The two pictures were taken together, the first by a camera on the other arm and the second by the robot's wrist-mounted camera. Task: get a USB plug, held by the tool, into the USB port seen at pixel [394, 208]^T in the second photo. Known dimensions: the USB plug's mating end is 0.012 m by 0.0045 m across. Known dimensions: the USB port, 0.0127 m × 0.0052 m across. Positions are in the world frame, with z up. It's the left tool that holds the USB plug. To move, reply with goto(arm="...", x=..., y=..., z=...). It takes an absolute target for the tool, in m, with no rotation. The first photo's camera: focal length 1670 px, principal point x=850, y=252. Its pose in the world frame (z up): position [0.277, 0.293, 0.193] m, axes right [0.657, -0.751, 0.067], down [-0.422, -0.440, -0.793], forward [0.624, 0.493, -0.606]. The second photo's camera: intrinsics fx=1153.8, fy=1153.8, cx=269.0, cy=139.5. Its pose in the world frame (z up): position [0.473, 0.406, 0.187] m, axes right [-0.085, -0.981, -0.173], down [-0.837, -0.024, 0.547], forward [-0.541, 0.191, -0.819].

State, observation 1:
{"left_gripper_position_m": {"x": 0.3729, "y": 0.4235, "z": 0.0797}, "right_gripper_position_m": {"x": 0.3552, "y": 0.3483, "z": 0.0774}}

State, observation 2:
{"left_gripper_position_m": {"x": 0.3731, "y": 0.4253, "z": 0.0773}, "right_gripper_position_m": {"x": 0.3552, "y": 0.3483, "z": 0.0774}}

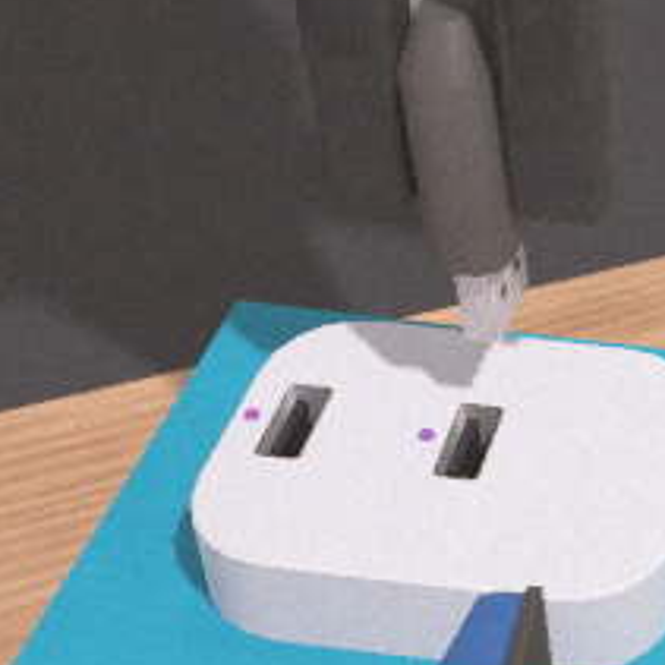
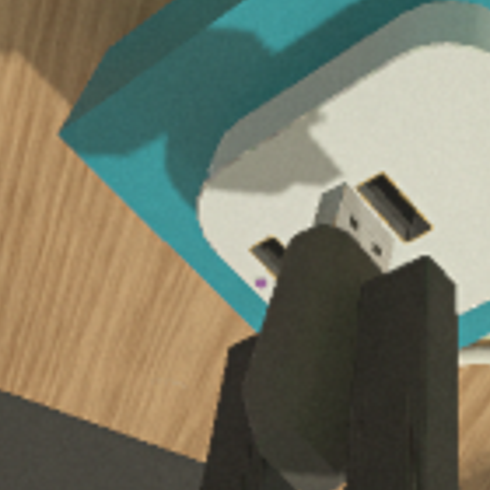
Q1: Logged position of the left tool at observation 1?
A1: {"x": 0.3729, "y": 0.4235, "z": 0.0797}
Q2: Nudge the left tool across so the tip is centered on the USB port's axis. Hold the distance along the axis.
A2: goto(arm="left", x=0.3645, y=0.4216, z=0.0773)
